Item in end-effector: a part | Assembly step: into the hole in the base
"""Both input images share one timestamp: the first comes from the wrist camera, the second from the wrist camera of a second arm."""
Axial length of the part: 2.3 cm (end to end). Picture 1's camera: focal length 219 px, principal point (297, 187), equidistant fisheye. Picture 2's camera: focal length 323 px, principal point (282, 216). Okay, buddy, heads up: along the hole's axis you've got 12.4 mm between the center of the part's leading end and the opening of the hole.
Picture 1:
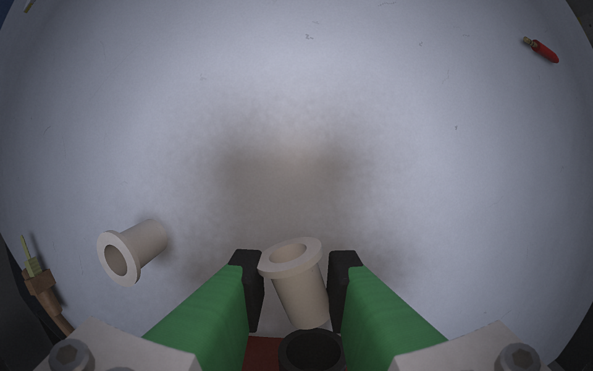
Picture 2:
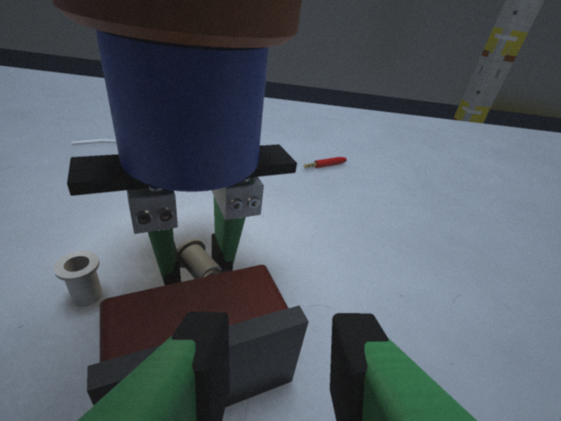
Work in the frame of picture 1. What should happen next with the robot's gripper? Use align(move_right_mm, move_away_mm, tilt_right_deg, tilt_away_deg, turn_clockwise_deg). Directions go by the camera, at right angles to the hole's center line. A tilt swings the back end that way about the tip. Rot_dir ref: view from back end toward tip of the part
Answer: align(1.8, -5.4, 18, 2, 0)
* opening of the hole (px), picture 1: (313, 350)
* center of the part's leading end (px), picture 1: (310, 313)
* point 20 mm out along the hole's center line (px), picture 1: (317, 306)
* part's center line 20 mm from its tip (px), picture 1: (290, 261)
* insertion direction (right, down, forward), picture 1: [-0.01, 0.99, 0.16]
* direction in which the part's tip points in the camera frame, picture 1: [0.29, 0.94, 0.15]
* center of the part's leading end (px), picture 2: (211, 277)
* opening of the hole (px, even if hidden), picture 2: (219, 286)
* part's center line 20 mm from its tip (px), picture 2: (191, 255)
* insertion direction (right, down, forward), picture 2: [0.40, 0.58, -0.71]
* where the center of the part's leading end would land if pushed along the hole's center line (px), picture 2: (217, 295)
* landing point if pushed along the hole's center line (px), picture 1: (309, 339)
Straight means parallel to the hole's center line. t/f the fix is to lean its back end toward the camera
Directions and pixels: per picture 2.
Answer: false
